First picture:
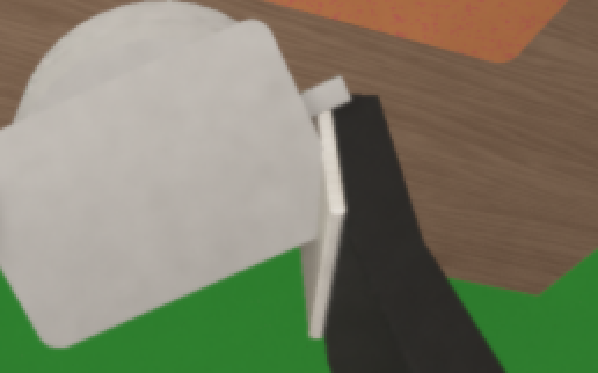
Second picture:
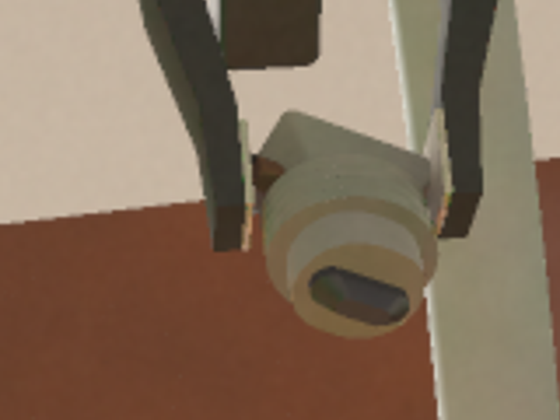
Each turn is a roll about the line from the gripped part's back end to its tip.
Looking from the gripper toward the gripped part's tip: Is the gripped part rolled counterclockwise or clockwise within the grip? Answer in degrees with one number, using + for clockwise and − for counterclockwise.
-26.6
